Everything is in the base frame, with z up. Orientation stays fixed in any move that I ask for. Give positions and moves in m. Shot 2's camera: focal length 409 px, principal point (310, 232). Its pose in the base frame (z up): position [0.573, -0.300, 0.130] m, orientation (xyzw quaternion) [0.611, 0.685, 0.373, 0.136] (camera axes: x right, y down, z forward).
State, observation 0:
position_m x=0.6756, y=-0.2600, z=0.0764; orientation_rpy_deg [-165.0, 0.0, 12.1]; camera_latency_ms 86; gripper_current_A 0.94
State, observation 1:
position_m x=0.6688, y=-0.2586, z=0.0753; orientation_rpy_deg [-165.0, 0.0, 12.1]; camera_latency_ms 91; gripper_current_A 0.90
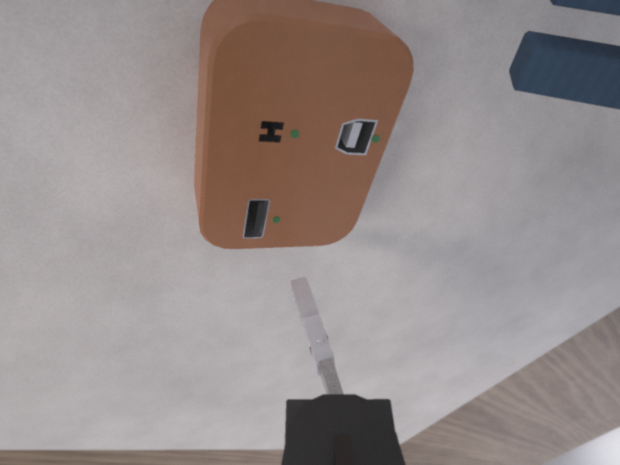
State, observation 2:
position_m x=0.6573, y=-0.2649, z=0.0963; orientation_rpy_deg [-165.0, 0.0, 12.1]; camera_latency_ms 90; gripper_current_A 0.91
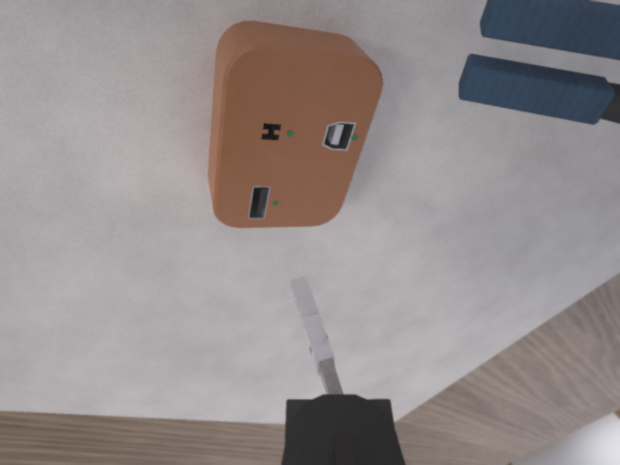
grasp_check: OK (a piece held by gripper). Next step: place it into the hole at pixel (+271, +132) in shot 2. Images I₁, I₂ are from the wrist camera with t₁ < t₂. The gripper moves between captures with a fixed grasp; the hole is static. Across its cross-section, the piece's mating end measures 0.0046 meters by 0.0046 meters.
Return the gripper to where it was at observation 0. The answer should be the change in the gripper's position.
x=0.0183, y=0.0049, z=-0.0199
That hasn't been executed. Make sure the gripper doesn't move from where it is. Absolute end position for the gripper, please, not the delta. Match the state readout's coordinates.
x=0.6573, y=-0.2649, z=0.0963
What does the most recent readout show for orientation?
[-165.0, 0.0, 12.1]
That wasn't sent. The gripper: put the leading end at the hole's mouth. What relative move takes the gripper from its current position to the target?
x=-0.0304, y=-0.0067, z=-0.0281
